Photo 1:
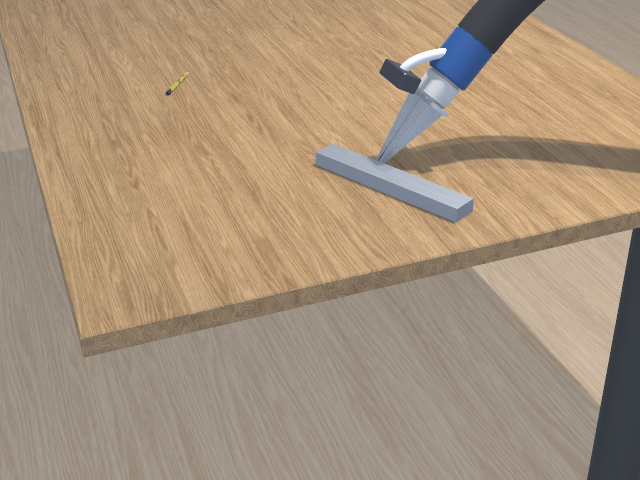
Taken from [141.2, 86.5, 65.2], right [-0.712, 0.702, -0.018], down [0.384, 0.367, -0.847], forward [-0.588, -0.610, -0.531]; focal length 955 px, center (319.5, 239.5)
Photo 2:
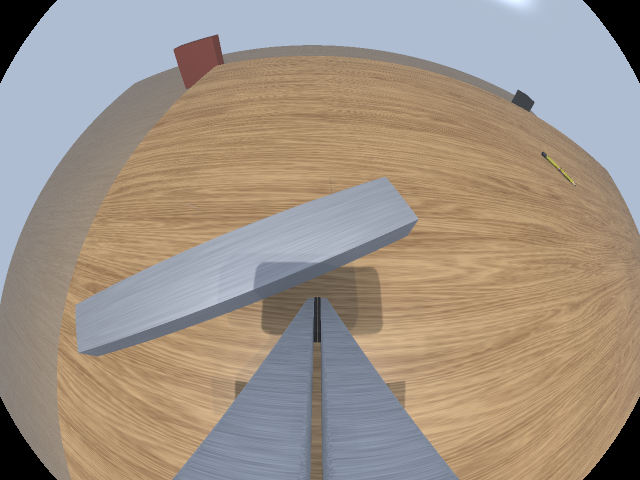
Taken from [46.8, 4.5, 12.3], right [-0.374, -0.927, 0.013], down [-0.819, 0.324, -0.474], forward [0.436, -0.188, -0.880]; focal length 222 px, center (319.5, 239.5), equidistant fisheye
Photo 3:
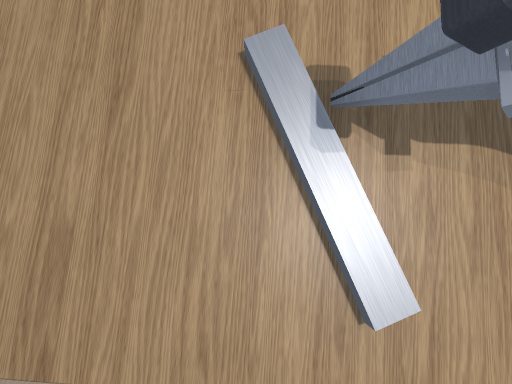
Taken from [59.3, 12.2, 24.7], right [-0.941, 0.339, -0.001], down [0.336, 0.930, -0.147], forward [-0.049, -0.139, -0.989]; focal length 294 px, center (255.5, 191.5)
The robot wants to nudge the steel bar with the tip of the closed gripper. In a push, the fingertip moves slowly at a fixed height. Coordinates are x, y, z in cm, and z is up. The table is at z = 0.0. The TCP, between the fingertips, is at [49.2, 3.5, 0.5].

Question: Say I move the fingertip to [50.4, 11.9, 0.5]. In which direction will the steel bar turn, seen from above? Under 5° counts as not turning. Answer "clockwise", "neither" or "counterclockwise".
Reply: neither

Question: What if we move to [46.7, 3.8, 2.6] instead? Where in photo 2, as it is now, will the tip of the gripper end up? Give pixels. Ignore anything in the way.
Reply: [334, 347]

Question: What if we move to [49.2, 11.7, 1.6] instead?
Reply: [174, 343]
